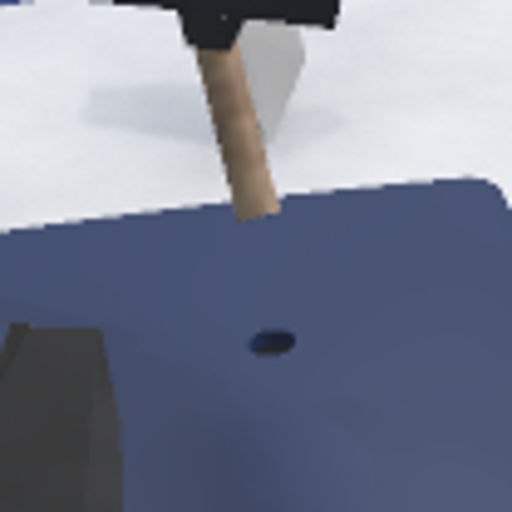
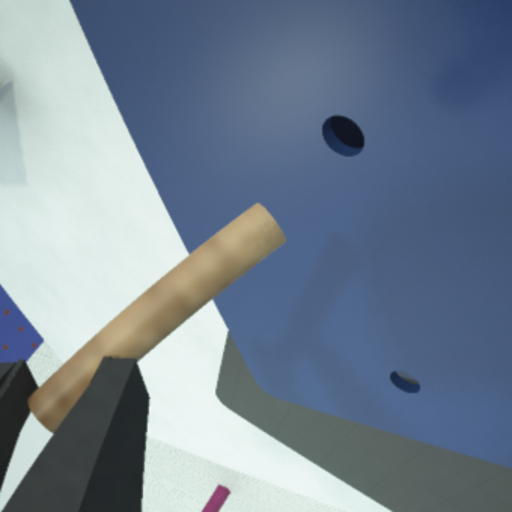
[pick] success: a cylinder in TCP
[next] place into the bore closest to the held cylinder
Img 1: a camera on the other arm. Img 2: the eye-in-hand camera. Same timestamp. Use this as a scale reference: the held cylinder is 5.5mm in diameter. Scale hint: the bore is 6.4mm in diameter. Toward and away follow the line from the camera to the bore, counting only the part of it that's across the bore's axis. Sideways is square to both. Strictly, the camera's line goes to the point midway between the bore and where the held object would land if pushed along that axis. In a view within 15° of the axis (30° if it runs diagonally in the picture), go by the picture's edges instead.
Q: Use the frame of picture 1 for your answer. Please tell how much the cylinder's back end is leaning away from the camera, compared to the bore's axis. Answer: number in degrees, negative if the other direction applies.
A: 28

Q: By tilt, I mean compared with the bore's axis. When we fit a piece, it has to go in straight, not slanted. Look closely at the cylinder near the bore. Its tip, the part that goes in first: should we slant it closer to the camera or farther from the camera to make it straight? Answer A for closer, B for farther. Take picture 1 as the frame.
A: B

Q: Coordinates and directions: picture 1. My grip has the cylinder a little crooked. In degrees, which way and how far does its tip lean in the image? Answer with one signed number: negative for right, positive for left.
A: -9°

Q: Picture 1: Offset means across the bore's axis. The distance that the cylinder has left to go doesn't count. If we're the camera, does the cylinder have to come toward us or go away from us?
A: away from us

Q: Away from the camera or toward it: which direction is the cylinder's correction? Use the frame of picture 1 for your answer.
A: Away from the camera.
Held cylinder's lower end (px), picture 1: x=259, y=217
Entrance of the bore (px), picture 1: x=272, y=342
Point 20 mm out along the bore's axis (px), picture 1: x=259, y=207
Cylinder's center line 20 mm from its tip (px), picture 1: x=219, y=61
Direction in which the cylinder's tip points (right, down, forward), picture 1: [0.24, 0.95, 0.20]
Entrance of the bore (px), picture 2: x=342, y=136
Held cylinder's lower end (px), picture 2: x=271, y=222
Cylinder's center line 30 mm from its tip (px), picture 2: x=64, y=396
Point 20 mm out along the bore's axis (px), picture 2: x=257, y=222
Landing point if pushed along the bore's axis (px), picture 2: x=353, y=138
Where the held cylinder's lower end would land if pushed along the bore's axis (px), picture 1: x=271, y=349
